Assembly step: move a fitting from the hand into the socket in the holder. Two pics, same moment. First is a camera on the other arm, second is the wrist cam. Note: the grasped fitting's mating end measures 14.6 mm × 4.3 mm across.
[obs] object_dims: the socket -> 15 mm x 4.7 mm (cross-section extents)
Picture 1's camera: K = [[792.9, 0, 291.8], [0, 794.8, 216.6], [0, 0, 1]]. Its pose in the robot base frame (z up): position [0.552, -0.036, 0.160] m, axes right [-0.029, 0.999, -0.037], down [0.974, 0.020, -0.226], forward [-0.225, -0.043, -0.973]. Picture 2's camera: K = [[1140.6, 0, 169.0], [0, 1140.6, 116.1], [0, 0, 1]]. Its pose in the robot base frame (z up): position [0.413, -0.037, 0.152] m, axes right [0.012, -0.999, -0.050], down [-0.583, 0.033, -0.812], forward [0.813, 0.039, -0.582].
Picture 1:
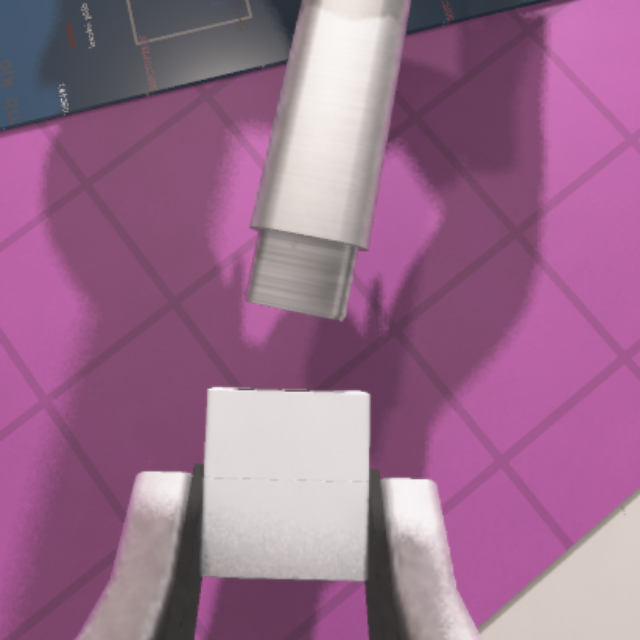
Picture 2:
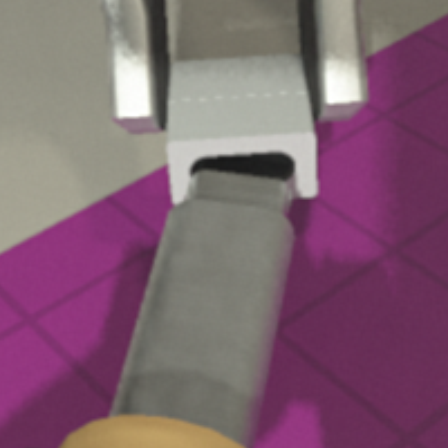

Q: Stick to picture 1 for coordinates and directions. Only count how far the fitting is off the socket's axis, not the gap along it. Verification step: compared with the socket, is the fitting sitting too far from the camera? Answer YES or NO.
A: NO
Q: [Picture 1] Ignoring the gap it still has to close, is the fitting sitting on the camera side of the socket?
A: Yes
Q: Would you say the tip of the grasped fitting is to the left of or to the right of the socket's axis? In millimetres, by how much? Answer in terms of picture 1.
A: right, 0.4 mm
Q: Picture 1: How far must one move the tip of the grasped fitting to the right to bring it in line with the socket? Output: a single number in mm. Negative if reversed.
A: -0.4
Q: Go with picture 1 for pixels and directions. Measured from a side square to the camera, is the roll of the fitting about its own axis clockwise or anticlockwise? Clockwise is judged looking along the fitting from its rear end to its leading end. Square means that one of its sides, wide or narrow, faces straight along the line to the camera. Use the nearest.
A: clockwise
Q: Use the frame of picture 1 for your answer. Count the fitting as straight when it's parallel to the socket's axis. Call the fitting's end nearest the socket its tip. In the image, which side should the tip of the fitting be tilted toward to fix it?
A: Right
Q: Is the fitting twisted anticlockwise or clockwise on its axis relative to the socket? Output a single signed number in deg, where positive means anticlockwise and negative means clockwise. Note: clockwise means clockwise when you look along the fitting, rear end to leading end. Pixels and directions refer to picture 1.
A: -6.7
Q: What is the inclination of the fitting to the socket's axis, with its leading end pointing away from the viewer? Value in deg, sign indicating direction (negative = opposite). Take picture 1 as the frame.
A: 2.4
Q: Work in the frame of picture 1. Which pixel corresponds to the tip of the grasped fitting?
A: (293, 311)
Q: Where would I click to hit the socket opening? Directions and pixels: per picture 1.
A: (288, 390)
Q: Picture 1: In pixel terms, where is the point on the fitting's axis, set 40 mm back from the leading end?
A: (347, 43)
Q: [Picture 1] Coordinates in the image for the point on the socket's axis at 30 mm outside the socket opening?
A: (294, 187)
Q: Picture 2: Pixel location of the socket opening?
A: (242, 169)
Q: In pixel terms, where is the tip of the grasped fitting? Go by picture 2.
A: (240, 186)
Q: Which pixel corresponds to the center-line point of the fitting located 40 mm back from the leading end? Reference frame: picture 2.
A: (192, 385)
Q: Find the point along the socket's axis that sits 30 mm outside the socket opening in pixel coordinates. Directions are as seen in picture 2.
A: (251, 302)
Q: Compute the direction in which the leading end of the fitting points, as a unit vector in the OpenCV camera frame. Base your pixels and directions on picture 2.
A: [0.19, -0.51, 0.84]
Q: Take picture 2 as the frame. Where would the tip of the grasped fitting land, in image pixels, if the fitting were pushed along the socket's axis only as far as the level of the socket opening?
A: (237, 142)
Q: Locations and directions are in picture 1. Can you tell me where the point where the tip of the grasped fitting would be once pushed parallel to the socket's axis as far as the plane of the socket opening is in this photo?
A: (291, 392)
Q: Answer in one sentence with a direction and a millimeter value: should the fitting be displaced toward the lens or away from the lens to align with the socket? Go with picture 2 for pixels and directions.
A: It should be displaced 5.0 mm away from the lens.
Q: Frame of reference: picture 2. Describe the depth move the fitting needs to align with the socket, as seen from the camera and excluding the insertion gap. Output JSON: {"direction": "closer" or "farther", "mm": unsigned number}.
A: {"direction": "farther", "mm": 5.0}
